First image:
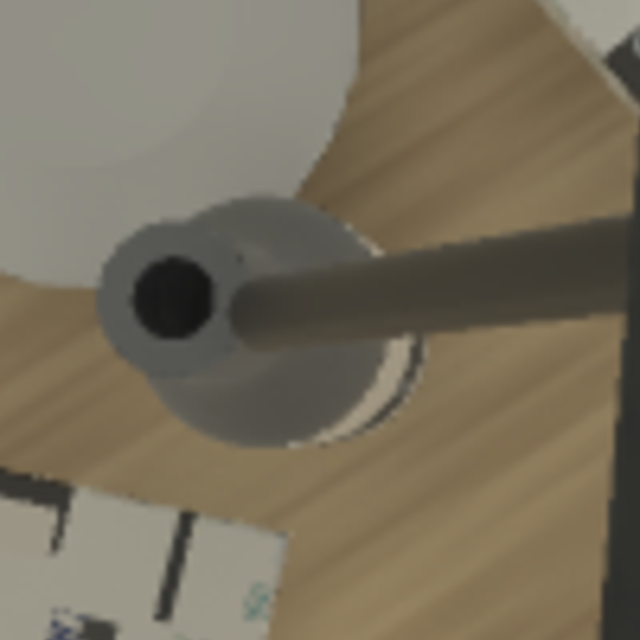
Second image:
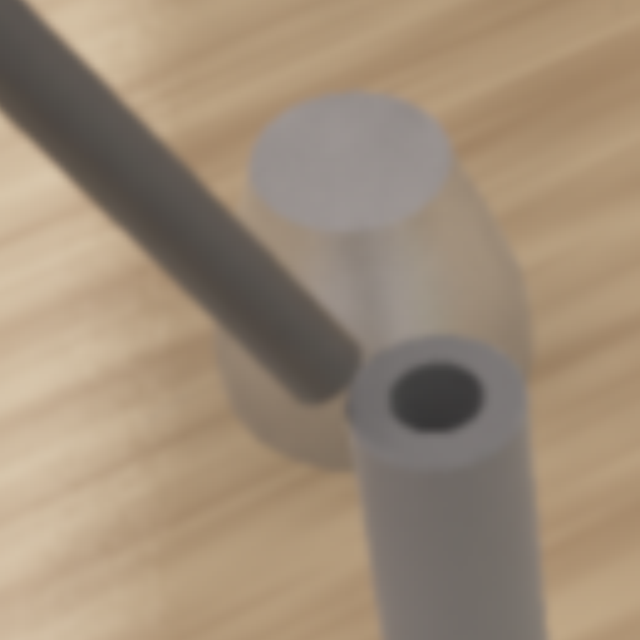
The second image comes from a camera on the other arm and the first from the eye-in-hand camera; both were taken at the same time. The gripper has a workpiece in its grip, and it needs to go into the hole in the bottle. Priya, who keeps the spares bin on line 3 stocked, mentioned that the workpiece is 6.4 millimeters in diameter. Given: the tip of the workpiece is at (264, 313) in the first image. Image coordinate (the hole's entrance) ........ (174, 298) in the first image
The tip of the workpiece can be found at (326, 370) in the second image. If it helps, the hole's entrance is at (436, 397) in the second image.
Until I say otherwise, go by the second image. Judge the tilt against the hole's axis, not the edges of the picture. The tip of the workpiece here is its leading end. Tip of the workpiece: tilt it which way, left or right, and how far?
28° to the left

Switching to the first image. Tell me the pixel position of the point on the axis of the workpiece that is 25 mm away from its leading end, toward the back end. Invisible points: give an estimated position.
(381, 297)

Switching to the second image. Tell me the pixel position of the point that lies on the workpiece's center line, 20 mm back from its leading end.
(157, 200)

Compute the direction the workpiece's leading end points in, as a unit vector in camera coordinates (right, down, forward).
[0.46, 0.52, 0.72]

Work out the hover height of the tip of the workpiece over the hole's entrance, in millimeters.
1.7

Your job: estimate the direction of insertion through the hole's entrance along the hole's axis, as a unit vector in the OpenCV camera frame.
[-0.02, 0.62, 0.79]

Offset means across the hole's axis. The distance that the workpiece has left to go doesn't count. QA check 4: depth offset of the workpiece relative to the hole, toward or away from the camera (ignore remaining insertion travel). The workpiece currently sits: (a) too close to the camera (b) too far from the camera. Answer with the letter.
b

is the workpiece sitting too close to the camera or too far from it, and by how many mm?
too far from the camera, 2.5 mm

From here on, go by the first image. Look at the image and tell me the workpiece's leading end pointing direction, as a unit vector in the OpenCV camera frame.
[-0.48, 0.15, 0.87]

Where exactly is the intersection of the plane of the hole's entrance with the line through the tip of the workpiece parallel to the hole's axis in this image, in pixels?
(266, 314)

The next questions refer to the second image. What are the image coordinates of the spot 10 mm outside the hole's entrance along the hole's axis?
(425, 302)

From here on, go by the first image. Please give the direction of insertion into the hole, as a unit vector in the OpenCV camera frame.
[0.00, 0.15, 0.99]

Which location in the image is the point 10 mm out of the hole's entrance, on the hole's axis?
(153, 293)

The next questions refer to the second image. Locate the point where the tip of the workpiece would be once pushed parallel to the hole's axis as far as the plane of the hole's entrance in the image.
(329, 386)
